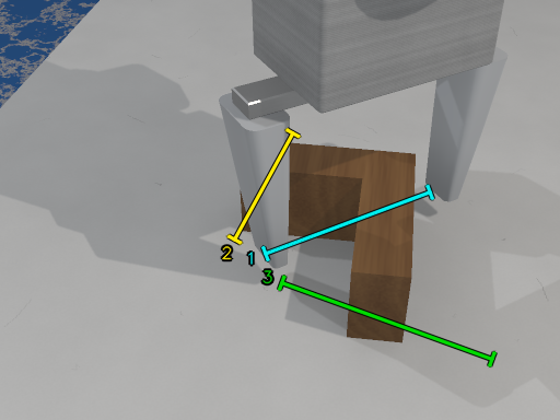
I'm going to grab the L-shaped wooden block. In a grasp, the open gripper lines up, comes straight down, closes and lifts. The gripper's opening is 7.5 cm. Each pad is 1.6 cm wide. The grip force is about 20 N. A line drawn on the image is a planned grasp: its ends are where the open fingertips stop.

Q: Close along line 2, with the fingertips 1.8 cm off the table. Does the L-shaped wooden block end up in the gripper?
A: Yes.
